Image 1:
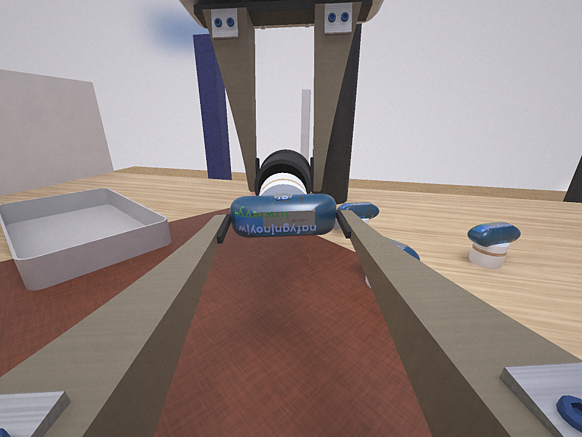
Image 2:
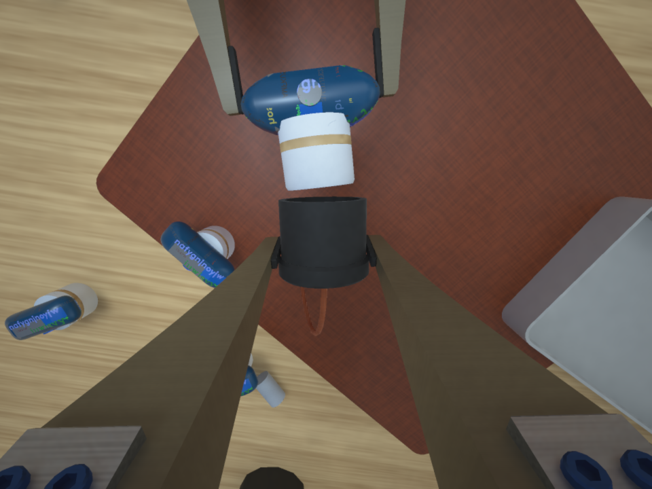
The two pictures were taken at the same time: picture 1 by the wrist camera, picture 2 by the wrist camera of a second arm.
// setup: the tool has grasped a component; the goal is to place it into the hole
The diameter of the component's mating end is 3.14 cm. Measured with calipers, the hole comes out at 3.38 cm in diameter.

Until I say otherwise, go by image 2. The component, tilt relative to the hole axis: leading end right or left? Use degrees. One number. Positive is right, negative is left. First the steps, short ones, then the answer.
Leading end at (320, 186)
30 mm back along its center line: (312, 116)
If it were straight, that would be at (319, 116)
The difference has a component of 6.5 px left
At about 2.3 px/mm, that's 6.5 / 2.3 = 2.8 mm
Its rear end leans asin(2.8 / 30) = 5° that way, so its leading end points right
So: 5

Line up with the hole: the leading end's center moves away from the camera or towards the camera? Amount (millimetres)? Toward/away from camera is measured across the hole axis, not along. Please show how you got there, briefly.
Image 2: leading end at (320, 186), hole at (322, 199)
Image 1: leading end at (283, 195), hole at (282, 188)
Let g be the gap along the axis, d the offset away from image 2's camera, and s the offset to the right in image 2
s ≈ -0.8 mm
In image 2 it looks 5.6 mm out along the axis: 1.0 g + 0.07 d = 5.6
In image 1 it looks 4.4 mm out along the axis: 0.3 g + 0.91 d + 0.3 s = 4.4
Solving: g = 5.4 mm, d = 3.3 mm
So: towards, 3.3 mm

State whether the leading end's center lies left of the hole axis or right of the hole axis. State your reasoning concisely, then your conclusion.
Leading end at (320, 186), hole at (322, 199)
Gap along the axis ≈ 5.4 mm
Pushed straight in, it lands at (320, 198)
Its miss has a component of 1.8 px left
Scale that way ≈ 2.19 px/mm
Offset = 1.8 / 2.19 = 0.8 mm
So: left
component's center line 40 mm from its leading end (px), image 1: (283, 218)
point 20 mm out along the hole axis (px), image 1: (279, 197)
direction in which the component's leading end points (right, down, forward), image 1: [-0.04, -0.40, 0.92]
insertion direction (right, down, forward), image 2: [0.02, 0.98, 0.22]
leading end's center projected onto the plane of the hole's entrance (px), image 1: (283, 192)

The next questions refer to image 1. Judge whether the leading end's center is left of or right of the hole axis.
right

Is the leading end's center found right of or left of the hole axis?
right

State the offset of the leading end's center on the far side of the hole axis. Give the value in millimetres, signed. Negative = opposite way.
2.9

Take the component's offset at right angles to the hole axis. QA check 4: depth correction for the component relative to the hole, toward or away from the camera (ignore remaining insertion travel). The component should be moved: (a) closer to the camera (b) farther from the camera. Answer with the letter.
a
